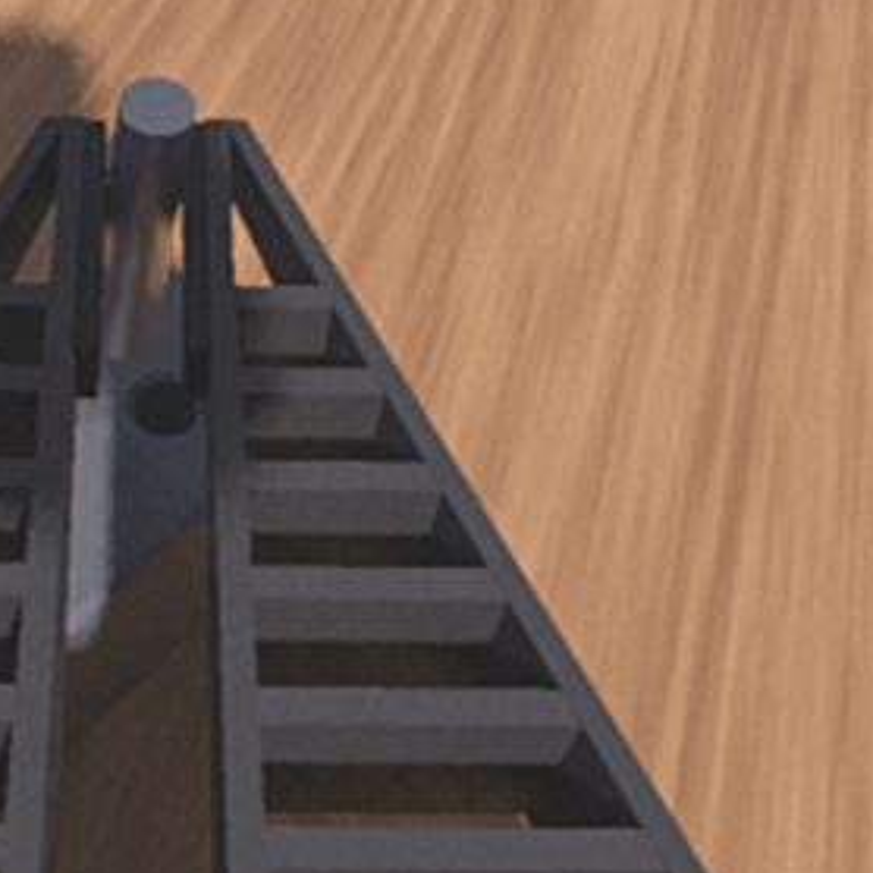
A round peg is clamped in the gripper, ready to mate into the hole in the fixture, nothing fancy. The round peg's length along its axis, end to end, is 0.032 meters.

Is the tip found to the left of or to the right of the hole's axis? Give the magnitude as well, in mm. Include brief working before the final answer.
Tip at [123, 331], hole at [165, 404]
Gap along the axis ≈ 10.9 mm
Pushed straight in, it lands at [122, 400]
Its miss has a component of 42.2 px to the left
Scale that way ≈ 9.99 px/mm
Offset = 42.2 / 9.99 = 4.2 mm
Final answer: 4.2 mm left
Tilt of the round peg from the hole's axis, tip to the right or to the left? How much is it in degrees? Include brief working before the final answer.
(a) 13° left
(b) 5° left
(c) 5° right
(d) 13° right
Tip at [123, 331]
30 mm back along its center line: [154, 122]
If it were straight, that would be at [123, 98]
The difference has a component of 31.9 px to the right
At about 12.36 px/mm, that's 31.9 / 12.36 = 2.6 mm
Its top leans asin(2.6 / 30) = 5° that way, so its tip points to the left
Final answer: b
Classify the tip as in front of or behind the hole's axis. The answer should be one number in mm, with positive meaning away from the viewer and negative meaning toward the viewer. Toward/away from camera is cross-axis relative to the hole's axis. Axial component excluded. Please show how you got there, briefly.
Tip at [123, 331], hole at [165, 404]
Gap along the axis ≈ 10.9 mm
Pushed straight in, it lands at [122, 400]
Its miss has a component of 3.4 px away from the viewer
Scale that way ≈ 8.4 px/mm
Offset = 3.4 / 8.4 = 0.4 mm
Final answer: 0.4
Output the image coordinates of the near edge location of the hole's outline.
[165, 432]
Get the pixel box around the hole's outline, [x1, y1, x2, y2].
[132, 376, 197, 432]
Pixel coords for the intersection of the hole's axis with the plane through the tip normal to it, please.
[167, 335]
